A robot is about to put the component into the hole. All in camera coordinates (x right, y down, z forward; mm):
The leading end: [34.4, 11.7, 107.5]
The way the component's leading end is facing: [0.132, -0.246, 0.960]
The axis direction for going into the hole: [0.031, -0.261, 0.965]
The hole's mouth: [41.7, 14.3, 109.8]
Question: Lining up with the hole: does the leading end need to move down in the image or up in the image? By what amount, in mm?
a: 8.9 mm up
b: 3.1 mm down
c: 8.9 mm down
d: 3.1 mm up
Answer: b
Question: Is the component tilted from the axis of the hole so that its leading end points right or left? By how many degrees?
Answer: 6 degrees right
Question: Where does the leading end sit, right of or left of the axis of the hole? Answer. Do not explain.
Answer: left
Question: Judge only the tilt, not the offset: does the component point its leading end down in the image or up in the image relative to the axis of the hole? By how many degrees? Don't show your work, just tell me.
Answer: 1 degree down
